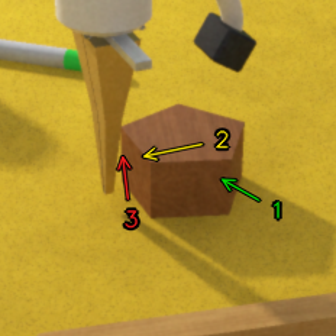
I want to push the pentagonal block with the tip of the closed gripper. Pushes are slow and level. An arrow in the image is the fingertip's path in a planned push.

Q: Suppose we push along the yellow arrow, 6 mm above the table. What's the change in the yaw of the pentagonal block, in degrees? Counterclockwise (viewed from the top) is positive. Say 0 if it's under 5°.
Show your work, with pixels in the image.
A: The push goes from [202, 144] to [144, 156].
In the image, it goes mostly left.
The center of mass is at [184, 161]. Projected to the push's height, it's at [184, 181].
The push's line passes above the center of mass.
Pushing left, above the center of mass, turns it counterclockwise.
Answer: 32
